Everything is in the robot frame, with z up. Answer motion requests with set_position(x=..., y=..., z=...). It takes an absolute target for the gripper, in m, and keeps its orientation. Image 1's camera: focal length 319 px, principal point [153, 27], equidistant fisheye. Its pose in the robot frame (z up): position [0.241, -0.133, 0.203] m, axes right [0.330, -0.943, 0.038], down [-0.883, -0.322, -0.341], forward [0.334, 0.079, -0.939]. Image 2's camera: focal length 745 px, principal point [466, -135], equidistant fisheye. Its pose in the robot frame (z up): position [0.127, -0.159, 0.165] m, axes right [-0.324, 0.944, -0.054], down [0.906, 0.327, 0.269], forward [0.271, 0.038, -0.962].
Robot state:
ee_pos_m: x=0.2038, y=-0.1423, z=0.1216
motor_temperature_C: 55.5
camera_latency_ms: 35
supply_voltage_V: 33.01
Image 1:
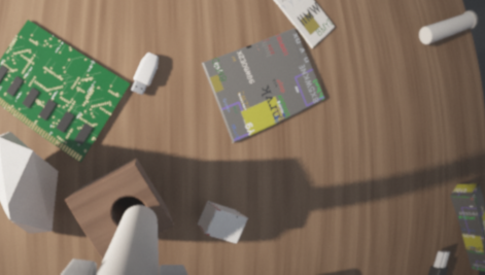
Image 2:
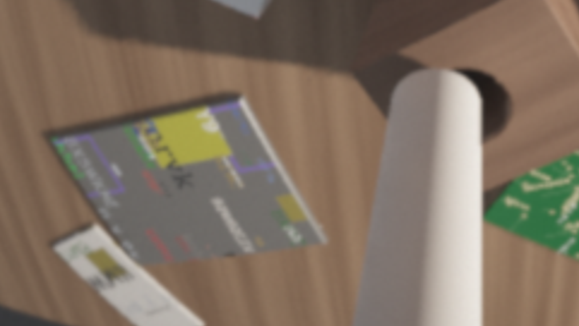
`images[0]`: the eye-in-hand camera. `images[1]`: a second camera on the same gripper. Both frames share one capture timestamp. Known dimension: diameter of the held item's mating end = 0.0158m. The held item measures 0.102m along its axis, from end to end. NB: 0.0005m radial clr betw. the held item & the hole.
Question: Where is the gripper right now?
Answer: x=0.2038, y=-0.1423, z=0.1216

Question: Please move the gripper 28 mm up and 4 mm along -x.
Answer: set_position(x=0.1998, y=-0.1423, z=0.1496)
